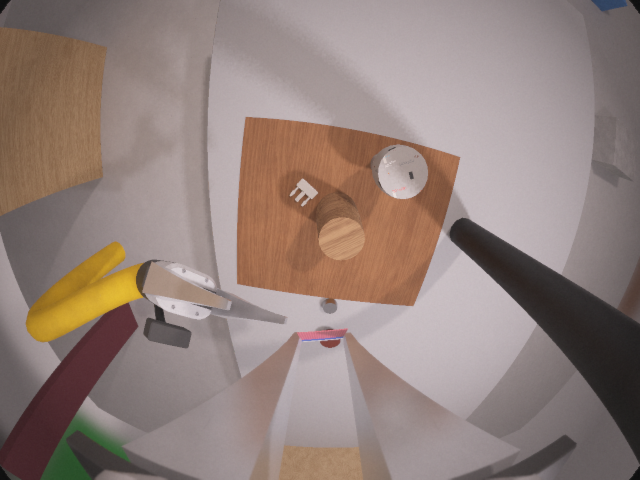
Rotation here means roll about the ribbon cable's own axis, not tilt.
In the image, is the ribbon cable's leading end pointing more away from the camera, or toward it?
Away
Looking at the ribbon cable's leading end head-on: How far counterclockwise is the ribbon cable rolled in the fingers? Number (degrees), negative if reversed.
-5
